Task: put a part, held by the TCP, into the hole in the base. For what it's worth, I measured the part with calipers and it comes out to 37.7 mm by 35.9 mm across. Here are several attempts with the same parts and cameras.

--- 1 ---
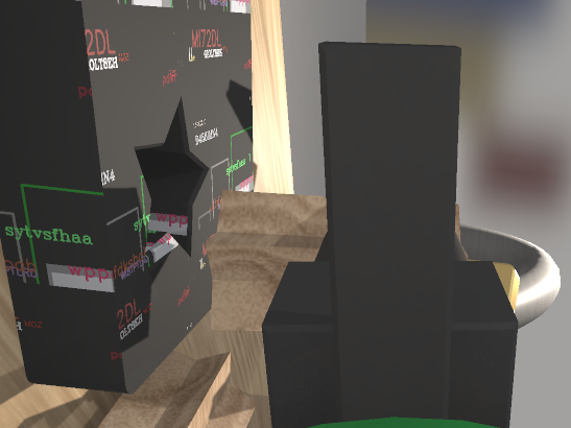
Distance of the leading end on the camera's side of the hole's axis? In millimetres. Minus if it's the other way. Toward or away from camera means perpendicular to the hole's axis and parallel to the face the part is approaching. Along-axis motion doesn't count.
-2.5
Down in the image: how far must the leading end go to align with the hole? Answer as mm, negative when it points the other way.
-19.0
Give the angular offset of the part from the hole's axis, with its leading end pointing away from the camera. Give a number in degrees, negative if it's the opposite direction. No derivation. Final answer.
-8
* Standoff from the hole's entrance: 13.1 mm

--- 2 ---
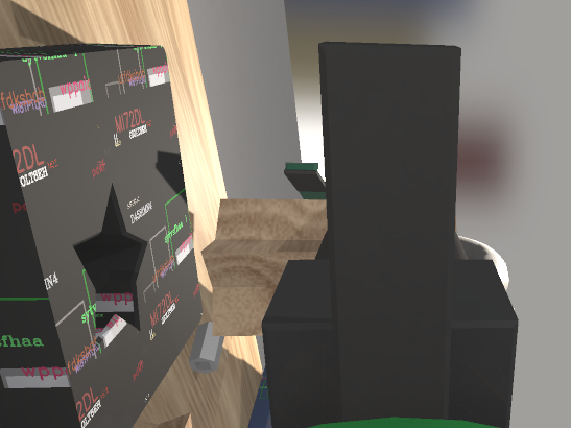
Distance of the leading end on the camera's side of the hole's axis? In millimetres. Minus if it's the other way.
+0.8
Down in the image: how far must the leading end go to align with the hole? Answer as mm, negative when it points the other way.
-0.4
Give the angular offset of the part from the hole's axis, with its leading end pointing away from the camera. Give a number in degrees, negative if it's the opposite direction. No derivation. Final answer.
0
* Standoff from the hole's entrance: 28.2 mm

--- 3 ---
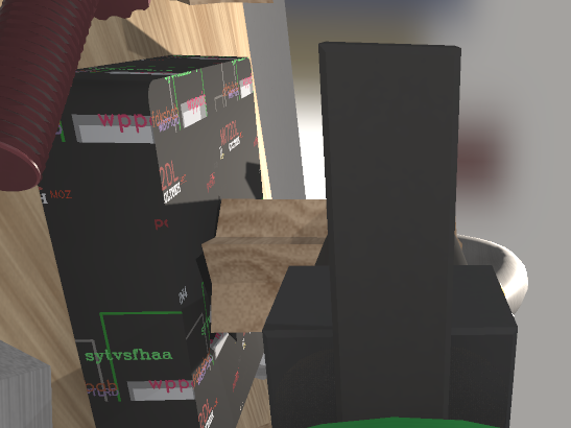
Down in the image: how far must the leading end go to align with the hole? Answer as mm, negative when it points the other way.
+3.0
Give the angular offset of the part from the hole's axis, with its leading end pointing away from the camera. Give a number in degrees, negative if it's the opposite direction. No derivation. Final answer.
0
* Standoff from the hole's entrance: 0.1 mm

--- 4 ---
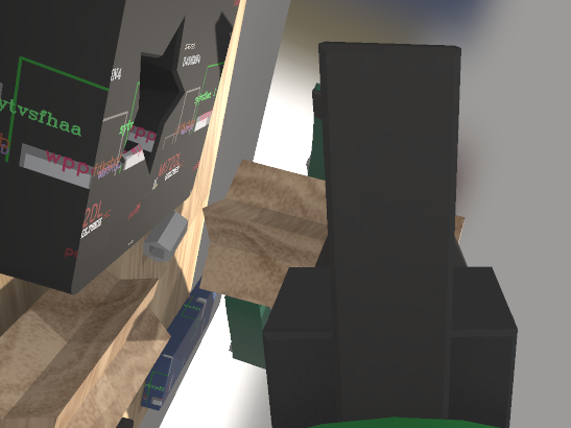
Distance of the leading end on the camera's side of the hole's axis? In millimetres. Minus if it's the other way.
-6.1
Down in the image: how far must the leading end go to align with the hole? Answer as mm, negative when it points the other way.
-26.0
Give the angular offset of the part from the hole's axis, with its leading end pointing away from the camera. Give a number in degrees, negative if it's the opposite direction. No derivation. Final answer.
+14
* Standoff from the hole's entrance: 25.8 mm

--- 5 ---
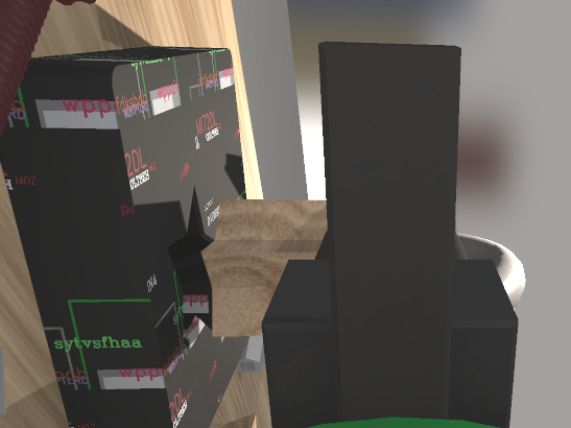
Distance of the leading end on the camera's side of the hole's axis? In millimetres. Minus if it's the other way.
0.0
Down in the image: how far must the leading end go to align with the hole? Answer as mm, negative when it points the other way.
0.0
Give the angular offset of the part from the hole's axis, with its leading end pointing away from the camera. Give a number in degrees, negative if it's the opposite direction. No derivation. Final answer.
0
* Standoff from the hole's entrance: 6.7 mm
